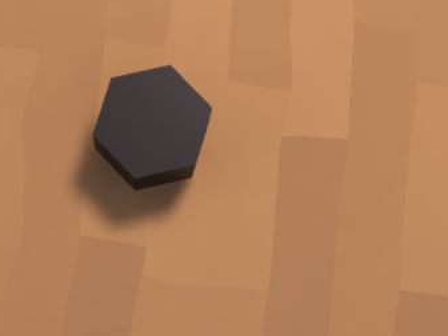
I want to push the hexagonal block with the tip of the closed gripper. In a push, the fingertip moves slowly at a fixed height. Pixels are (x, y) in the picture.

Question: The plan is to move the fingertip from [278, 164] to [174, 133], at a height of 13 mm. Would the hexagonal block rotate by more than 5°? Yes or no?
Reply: No

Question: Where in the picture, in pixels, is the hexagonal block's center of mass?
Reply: [152, 128]

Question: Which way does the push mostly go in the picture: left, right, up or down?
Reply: left
